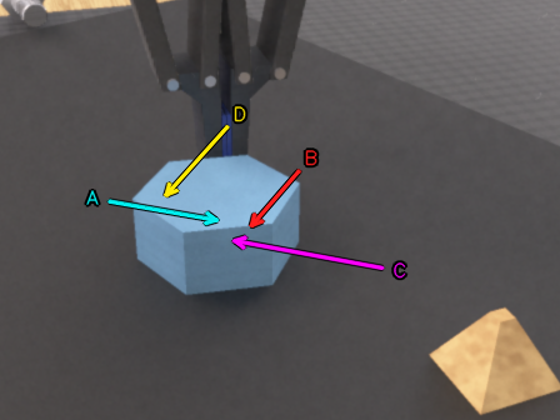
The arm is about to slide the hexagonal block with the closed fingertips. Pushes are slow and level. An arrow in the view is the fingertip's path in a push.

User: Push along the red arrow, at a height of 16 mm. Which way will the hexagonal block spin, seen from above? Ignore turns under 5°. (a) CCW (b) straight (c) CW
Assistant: c
